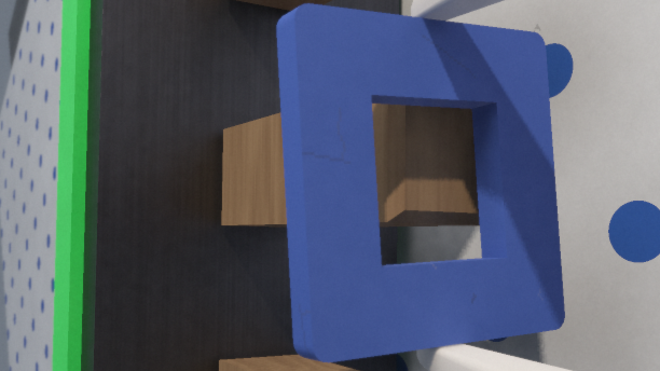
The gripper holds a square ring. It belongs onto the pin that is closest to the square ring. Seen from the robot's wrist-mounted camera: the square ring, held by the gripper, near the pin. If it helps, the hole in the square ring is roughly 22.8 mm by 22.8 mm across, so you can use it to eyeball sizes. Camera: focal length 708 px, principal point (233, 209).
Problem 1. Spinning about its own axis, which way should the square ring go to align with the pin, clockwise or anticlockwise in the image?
It should go clockwise.

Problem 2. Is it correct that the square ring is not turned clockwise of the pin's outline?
Yes

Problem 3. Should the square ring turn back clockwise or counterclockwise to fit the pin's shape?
clockwise

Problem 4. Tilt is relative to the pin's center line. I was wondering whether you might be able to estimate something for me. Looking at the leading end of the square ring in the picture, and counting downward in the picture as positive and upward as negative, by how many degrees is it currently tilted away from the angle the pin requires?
+2°

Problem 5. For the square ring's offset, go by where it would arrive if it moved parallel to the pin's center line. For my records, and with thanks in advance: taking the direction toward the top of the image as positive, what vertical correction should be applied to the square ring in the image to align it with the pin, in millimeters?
+4 mm

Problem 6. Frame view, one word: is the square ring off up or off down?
down

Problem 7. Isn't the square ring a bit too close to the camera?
Yes

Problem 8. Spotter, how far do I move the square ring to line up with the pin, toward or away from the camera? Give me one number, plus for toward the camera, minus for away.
-9 mm
